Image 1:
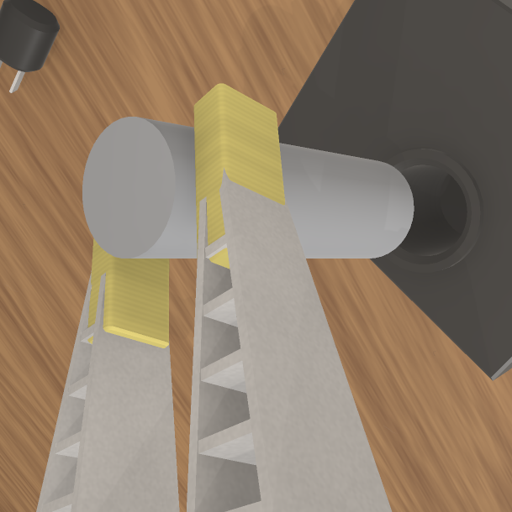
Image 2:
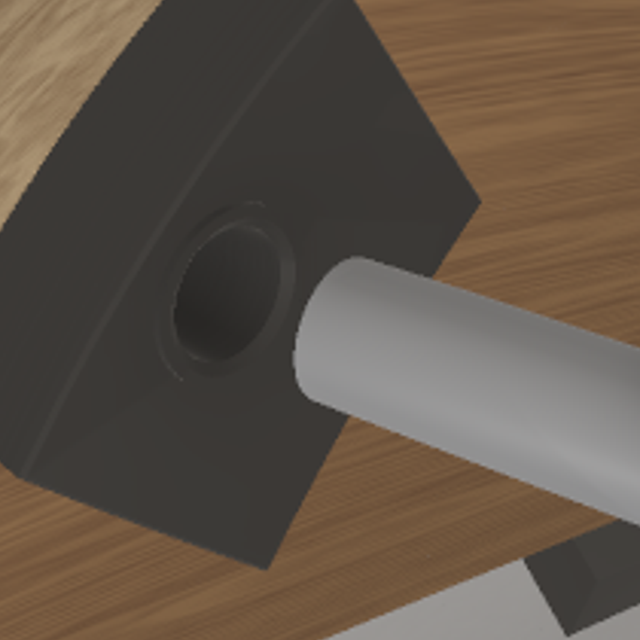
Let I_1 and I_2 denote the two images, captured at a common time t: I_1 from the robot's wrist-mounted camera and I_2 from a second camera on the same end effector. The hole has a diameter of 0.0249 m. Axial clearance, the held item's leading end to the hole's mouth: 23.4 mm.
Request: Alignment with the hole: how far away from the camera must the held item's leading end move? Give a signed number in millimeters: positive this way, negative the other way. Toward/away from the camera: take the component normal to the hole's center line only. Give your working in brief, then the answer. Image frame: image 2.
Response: Image 2: tip at (340, 329), hole at (236, 298)
Image 1: tip at (369, 209), hole at (419, 211)
Let g be the gap along the axis, d the offset away from image 2's camera, and s the offset downward in image 2
s ≈ -2.8 mm
In image 2 it looks 17.8 mm out along the axis: 0.71 g + 0.7 d + 0.01 s = 17.8
In image 1 it looks 11.6 mm out along the axis: 0.46 g - 0.61 d - 0.65 s = 11.6
Solving: g = 23.5 mm, d = 1.7 mm
=> -1.7
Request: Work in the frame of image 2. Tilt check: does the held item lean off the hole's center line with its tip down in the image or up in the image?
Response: Down
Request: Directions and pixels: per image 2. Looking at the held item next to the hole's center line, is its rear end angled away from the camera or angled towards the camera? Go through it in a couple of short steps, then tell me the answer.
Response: If it were straight, the held item would be seen about 52° from end-on
It's seen about 59° from end-on
Its rear end leans 59 - 52 = 7° away from the camera, so its tip points towards the camera
=> Away
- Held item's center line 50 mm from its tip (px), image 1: (235, 197)
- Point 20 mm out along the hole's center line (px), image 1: (381, 219)
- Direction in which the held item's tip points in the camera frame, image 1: [0.68, 0.01, 0.73]
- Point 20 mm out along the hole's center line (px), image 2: (313, 335)
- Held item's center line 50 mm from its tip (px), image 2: (619, 429)
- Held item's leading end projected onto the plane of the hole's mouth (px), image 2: (248, 286)
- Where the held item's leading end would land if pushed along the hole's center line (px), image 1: (413, 201)
